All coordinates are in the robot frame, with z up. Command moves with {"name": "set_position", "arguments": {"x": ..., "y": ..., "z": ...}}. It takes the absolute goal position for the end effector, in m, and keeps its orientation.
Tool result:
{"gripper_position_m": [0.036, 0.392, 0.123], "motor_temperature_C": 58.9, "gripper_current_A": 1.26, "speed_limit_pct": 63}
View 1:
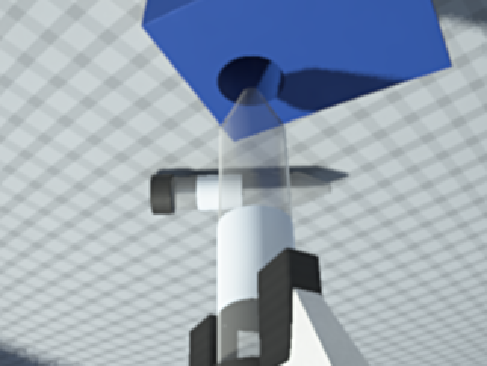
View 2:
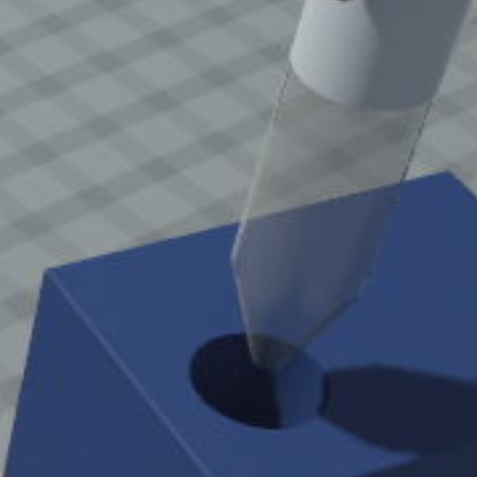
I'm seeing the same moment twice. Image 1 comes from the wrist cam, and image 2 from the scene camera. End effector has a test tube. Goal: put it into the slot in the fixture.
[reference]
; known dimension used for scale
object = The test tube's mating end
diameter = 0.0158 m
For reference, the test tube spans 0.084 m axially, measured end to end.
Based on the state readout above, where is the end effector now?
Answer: [0.036, 0.392, 0.123]
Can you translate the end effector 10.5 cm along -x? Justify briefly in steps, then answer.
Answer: Now at [0.036, 0.392, 0.123]
Move by [-0.105, 0.000, 0.000]
x: 0.036 - 0.105 = -0.069
y: 0.392 + 0.000 = 0.392
z: 0.123 + 0.000 = 0.123
Final answer: {"name": "set_position", "arguments": {"x": -0.069, "y": 0.392, "z": 0.123}}
